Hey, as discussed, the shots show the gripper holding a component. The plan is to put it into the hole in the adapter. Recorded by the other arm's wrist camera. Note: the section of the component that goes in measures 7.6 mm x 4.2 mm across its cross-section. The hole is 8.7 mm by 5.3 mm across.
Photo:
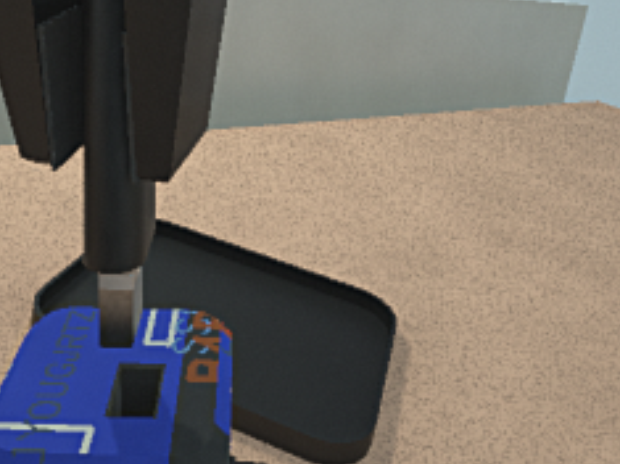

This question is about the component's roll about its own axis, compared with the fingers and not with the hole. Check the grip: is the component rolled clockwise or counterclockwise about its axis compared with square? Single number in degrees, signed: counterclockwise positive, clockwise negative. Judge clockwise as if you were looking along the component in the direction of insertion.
16
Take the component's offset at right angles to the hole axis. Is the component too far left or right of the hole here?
left
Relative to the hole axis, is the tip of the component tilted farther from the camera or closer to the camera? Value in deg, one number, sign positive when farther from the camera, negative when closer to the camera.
-3
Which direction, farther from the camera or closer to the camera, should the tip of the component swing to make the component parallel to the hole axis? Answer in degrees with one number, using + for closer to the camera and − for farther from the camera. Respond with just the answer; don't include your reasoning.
-3
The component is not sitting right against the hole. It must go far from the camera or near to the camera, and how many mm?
Near to the camera, by 4.7 mm.
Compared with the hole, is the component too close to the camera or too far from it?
Too far
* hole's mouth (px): (136, 389)
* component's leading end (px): (121, 330)
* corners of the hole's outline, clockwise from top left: (121, 364), (162, 366), (153, 415), (108, 414)
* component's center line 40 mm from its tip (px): (121, 21)
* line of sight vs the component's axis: 59 degrees
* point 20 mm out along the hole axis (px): (136, 235)
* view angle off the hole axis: 53 degrees
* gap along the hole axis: 4.8 mm
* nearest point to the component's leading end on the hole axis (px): (136, 353)
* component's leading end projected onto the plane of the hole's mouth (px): (121, 364)
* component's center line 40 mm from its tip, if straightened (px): (119, 23)
